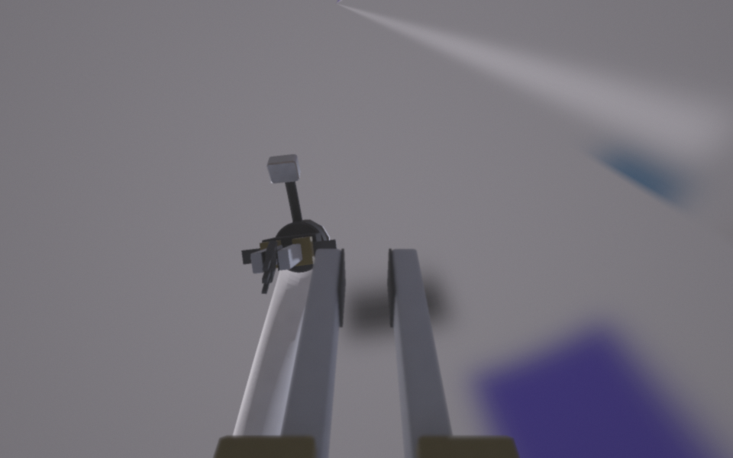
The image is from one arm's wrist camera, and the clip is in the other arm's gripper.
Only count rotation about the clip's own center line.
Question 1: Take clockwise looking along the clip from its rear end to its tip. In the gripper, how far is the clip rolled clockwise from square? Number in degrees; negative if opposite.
-14
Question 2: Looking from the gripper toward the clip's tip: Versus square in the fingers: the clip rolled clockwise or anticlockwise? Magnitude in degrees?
14° anticlockwise
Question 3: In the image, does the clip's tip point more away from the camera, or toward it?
Toward
